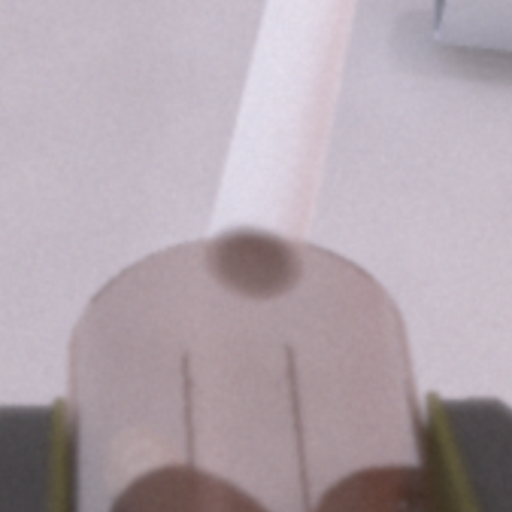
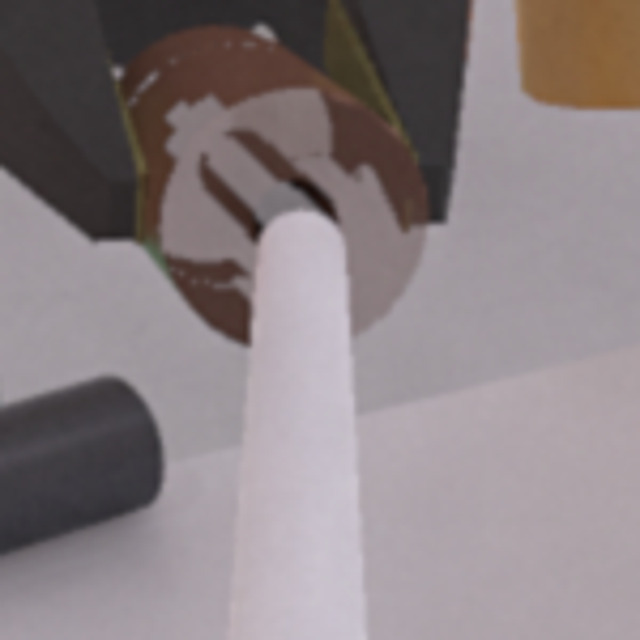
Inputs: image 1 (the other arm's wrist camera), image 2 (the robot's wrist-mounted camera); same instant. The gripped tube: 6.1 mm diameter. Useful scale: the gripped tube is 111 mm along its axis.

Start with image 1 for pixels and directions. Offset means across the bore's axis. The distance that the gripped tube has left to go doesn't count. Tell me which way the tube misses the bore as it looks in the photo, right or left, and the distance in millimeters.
Right, 1 millimeter
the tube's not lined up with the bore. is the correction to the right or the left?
to the left
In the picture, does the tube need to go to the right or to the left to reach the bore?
It needs to go to the left.
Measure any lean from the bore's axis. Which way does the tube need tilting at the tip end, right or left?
Right
